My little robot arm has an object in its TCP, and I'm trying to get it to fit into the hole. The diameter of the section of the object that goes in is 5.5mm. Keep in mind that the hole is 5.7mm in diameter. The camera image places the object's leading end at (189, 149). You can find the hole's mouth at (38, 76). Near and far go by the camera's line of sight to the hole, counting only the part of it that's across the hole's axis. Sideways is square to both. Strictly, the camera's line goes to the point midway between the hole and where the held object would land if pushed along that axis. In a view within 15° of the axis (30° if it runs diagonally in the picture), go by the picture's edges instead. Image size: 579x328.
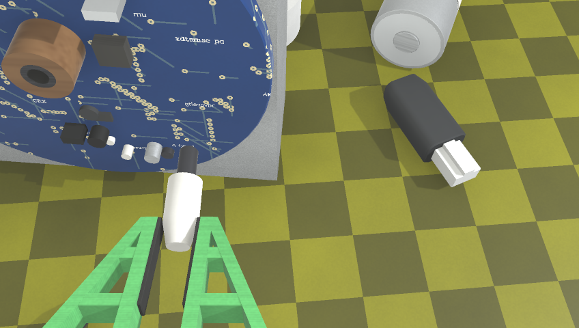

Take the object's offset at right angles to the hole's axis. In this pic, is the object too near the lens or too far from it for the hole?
Too far
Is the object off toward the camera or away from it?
away
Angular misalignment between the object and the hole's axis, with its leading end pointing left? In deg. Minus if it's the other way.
4
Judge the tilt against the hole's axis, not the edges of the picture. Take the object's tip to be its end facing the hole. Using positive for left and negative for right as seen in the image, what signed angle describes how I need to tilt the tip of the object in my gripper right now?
-4°
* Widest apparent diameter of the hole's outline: 24 px
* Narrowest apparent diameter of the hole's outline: 12 px
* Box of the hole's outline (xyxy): [26, 69, 49, 83]
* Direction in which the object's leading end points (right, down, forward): [0.00, -0.85, 0.52]
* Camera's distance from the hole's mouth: 15.7 cm
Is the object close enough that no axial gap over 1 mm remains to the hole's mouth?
No
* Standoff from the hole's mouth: 0.004 m
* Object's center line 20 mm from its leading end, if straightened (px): (177, 209)
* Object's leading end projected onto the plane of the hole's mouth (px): (191, 138)
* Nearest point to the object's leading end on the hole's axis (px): (33, 87)
